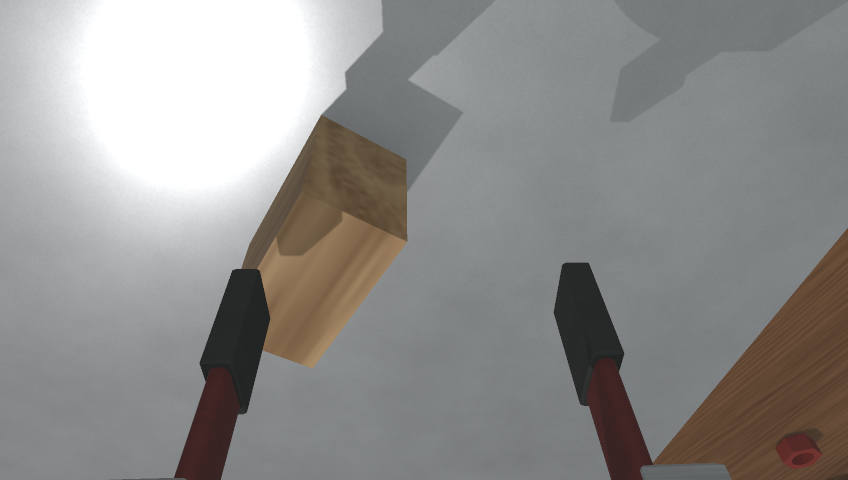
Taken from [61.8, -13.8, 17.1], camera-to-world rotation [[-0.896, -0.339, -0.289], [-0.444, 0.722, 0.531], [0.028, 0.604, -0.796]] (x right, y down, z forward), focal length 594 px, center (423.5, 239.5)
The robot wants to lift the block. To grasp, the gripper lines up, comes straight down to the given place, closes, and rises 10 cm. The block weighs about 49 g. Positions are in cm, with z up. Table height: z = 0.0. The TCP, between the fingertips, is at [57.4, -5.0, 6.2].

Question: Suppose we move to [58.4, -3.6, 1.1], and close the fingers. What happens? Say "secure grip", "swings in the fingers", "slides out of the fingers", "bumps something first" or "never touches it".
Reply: secure grip

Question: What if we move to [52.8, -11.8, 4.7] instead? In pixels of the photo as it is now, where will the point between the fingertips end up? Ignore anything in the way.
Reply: [723, 105]
